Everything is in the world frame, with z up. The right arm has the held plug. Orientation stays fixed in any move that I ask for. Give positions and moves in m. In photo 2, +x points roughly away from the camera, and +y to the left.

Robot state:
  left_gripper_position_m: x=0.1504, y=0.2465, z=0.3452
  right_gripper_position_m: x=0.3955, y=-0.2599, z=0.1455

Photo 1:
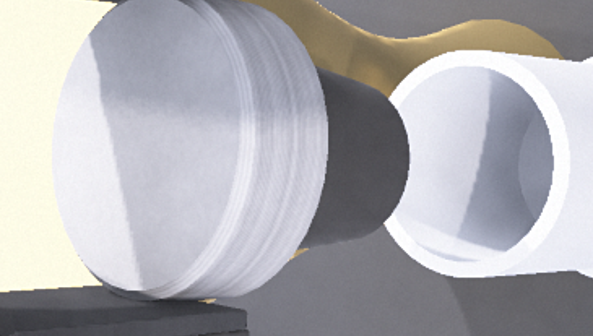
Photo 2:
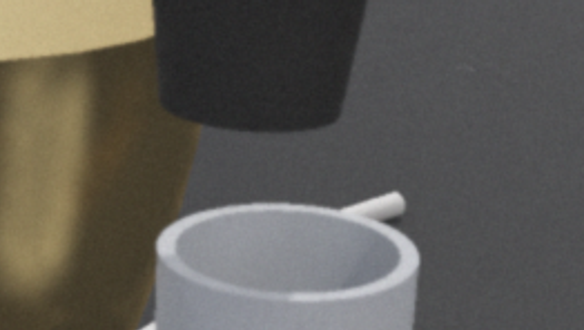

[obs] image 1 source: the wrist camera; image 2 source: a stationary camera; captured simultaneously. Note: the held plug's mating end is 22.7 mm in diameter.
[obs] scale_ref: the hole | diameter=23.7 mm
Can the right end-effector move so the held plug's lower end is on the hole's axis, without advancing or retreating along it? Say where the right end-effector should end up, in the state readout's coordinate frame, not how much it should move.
x=0.3915, y=-0.2648, z=0.1455

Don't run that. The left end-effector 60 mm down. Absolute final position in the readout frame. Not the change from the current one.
x=0.1504, y=0.2465, z=0.2852
